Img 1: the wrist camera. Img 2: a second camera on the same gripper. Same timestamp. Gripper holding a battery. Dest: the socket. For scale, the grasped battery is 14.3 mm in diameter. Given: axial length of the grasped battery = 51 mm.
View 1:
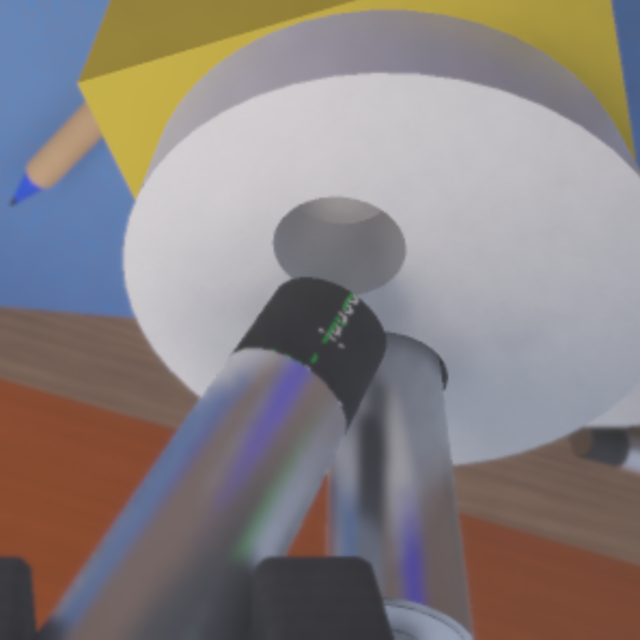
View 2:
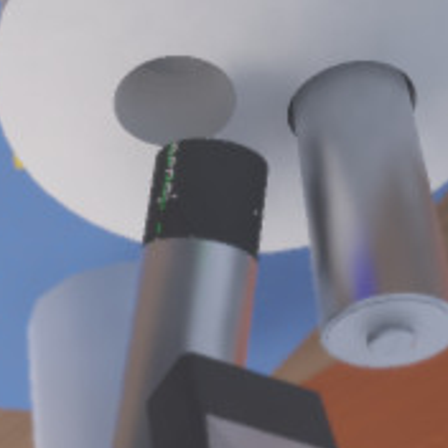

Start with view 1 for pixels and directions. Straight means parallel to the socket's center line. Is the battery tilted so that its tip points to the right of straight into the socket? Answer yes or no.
yes

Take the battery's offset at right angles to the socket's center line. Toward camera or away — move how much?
5.4 mm toward the camera.

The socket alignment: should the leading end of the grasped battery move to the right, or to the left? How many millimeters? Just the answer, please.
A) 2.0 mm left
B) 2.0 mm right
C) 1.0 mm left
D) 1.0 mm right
D

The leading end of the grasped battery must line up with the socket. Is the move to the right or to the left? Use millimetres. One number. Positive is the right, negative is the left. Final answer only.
1.0

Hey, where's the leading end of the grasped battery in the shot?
(327,323)

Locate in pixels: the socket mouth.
(337,248)

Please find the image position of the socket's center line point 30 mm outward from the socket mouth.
(333,453)

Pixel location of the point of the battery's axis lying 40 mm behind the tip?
(152,618)

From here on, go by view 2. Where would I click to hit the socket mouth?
(174,103)

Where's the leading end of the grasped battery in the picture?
(211,162)

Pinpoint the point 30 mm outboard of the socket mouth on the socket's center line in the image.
(176,289)

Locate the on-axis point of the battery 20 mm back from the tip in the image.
(191,310)

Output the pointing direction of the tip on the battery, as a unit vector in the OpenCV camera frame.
[0.17, -0.95, 0.27]

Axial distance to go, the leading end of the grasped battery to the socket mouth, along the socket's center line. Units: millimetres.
7.9 mm

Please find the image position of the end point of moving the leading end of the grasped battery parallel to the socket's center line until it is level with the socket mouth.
(209,119)

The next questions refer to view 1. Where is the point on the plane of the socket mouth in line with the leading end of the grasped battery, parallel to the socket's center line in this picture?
(328,280)

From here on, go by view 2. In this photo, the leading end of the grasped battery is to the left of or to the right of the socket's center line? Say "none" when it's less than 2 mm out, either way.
right
